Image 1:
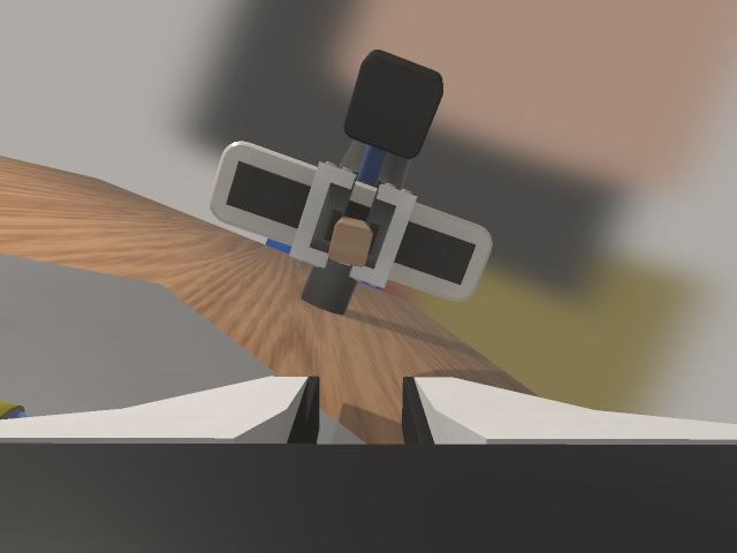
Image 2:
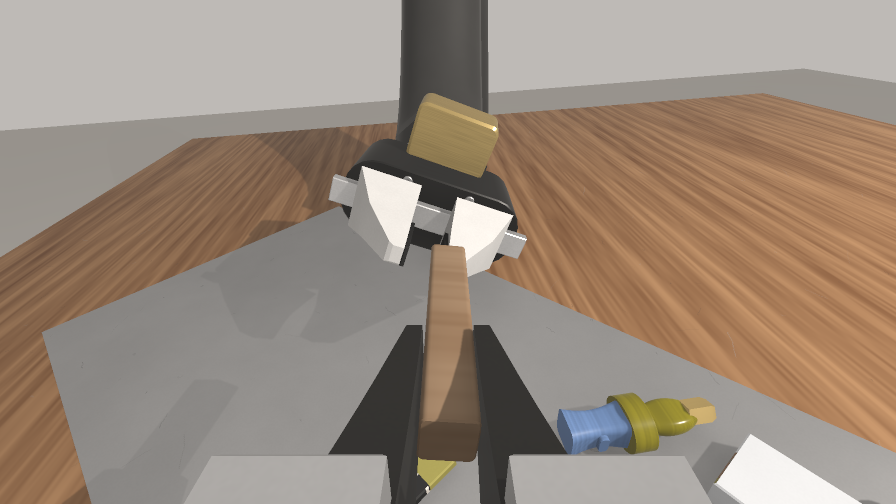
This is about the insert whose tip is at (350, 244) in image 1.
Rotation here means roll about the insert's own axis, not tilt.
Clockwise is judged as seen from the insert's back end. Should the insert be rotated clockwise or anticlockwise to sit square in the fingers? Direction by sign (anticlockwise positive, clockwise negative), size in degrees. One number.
5
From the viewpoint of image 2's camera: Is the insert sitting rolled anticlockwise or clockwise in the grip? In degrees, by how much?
Clockwise, 5°
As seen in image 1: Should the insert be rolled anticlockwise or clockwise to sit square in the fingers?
Clockwise
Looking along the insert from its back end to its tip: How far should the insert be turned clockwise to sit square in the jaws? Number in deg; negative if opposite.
-5
